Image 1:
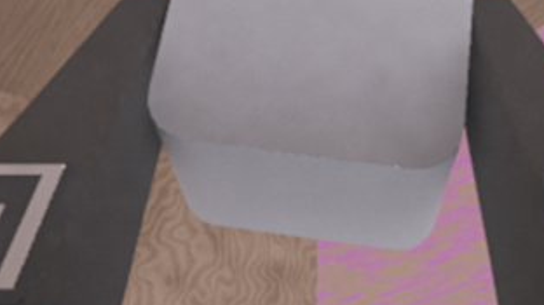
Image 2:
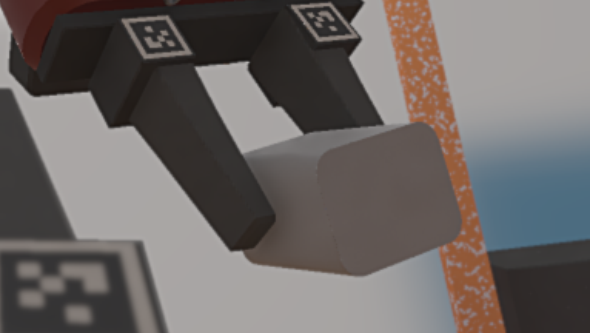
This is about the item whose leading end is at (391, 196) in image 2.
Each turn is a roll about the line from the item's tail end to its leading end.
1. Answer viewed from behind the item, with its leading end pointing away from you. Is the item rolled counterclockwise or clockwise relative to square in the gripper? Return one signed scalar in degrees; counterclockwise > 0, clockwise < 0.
-7
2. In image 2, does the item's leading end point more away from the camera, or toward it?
Toward
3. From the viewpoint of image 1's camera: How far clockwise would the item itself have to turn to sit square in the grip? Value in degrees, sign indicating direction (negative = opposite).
-7
